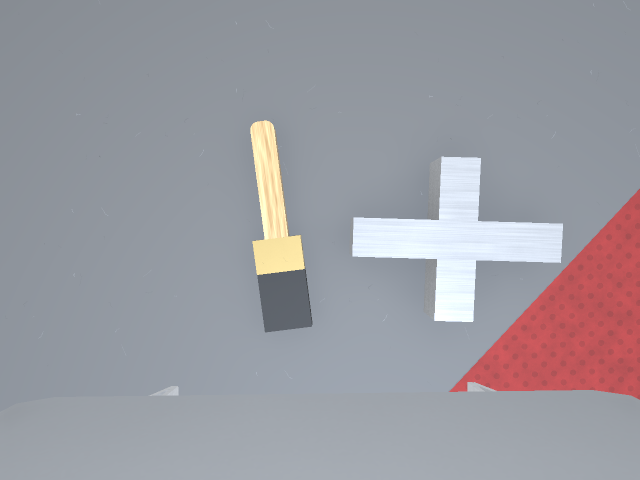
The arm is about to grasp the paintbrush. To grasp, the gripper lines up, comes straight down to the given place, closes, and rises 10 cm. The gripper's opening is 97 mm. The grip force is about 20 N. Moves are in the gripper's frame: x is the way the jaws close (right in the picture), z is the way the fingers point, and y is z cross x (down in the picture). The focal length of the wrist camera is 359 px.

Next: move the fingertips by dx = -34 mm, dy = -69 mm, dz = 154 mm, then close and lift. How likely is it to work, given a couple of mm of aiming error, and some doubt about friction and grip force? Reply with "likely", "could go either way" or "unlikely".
could go either way

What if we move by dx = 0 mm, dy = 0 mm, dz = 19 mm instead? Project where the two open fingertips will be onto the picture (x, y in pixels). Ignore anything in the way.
[197, 369] and [447, 366]

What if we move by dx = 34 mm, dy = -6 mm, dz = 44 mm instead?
[289, 333] and [502, 330]

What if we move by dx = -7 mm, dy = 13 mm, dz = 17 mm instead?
[178, 405] and [431, 402]

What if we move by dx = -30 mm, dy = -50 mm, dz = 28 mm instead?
[129, 242] and [366, 239]

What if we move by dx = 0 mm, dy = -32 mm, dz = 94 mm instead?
[239, 266] and [402, 264]

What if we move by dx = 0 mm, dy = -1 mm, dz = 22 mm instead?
[199, 364] and [445, 361]

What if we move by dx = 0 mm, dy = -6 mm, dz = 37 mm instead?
[211, 341] and [433, 338]
